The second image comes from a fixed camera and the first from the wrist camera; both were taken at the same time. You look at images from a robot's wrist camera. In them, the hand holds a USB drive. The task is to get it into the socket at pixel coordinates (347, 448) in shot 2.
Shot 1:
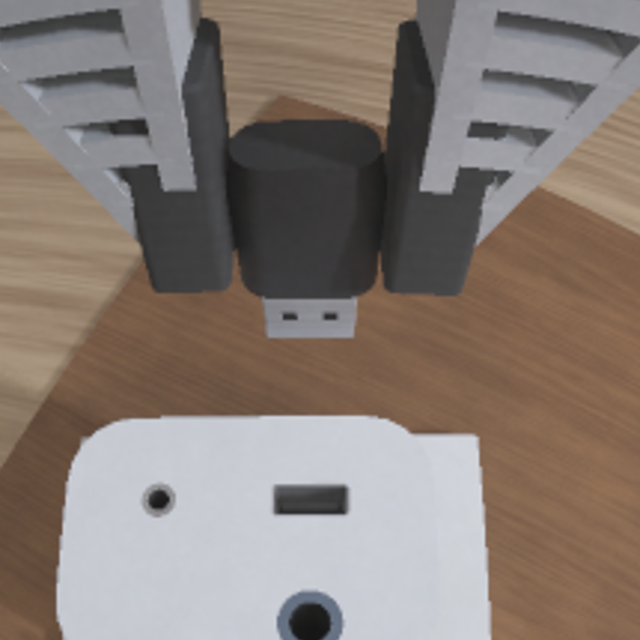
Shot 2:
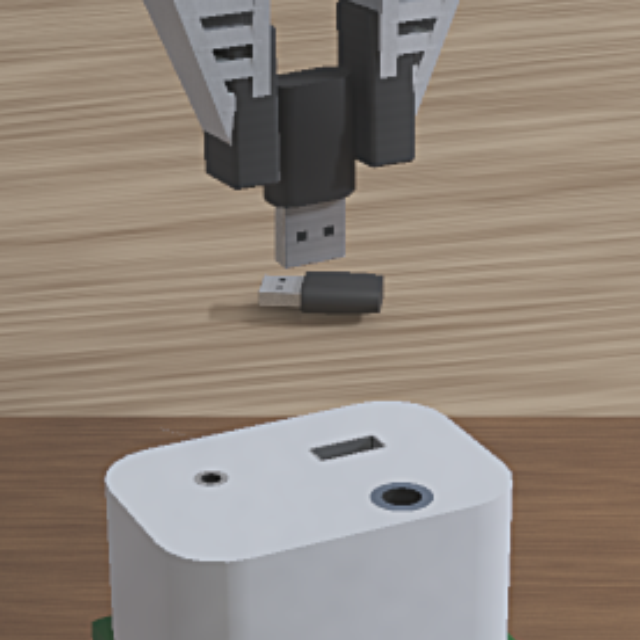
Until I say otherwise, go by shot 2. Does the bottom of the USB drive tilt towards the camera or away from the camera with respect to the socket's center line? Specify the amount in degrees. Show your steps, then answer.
Bottom at (310, 259)
30 mm back along its center line: (308, 98)
If it were straight, that would be at (308, 98)
The difference has a component of 0.0 px away from the camera
At about 1.87 px/mm, that's 0.0 / 1.87 = 0.0 mm
Its rear end leans asin(0.0 / 30) = 0° that way
Answer: 0 deg

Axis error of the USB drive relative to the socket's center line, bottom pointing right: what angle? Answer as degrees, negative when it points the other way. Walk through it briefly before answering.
Bottom at (310, 259)
30 mm back along its center line: (308, 98)
If it were straight, that would be at (308, 98)
The difference has a component of 0.0 px left
At about 5.8 px/mm, that's 0.0 / 5.8 = 0.0 mm
Its rear end leans asin(0.0 / 30) = 0° that way
Answer: 0

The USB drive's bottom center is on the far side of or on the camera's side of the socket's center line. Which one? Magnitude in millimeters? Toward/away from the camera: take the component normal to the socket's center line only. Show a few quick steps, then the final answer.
Shot 2: bottom at (310, 259), socket at (347, 448)
Shot 1: bottom at (310, 324), socket at (310, 500)
Let g be the gap along the axis, d the offset away from shot 2's camera, and s the offset to the right in shot 2
s ≈ -6.5 mm
In shot 2 it looks 33.8 mm out along the axis: 0.9 g + 0.45 d = 33.8
In shot 1 it looks 24.2 mm out along the axis: 0.3 g + 0.84 d - 0.45 s = 24.2
Solving: g = 30.3 mm, d = 14.5 mm
Answer: 14.5 mm to the far side

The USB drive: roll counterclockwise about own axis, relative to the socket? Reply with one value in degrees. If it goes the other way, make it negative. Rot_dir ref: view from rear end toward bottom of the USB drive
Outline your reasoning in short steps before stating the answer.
Across its bottom, its midline runs from (279, 265) to (340, 253)
Matched to the socket, that would run from (279, 265) to (340, 253)
So it's rolled about 0°
Answer: 0

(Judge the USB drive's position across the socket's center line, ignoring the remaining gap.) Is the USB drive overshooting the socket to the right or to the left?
left

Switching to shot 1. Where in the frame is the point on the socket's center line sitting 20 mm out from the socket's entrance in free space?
(308, 458)

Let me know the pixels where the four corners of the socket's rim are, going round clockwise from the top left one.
(274, 486), (346, 486), (347, 514), (274, 514)

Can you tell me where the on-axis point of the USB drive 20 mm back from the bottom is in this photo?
(307, 232)

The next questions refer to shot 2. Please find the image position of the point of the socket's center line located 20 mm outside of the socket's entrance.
(347, 346)

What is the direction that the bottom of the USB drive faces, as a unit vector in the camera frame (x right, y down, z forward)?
[0.06, 0.88, 0.48]

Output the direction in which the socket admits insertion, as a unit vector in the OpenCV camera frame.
[0.06, 0.88, 0.48]

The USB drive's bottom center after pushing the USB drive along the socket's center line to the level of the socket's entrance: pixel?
(311, 413)

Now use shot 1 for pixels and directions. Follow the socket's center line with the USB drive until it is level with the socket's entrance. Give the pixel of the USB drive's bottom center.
(312, 416)
